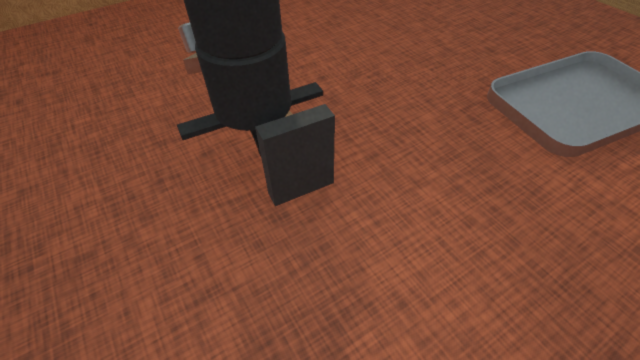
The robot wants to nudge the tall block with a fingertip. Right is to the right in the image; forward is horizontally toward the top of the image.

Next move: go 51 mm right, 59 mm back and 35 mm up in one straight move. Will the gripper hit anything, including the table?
Yes
